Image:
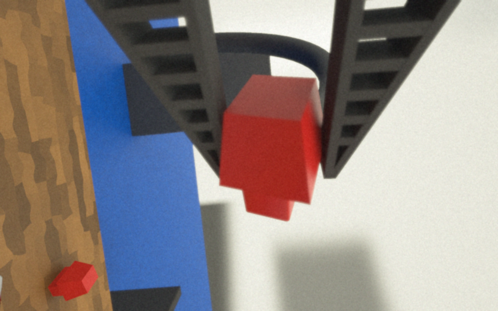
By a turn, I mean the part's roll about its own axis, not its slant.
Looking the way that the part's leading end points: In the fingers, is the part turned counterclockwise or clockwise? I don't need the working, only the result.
Clockwise
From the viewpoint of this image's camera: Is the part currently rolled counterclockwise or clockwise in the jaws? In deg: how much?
Clockwise, 17°
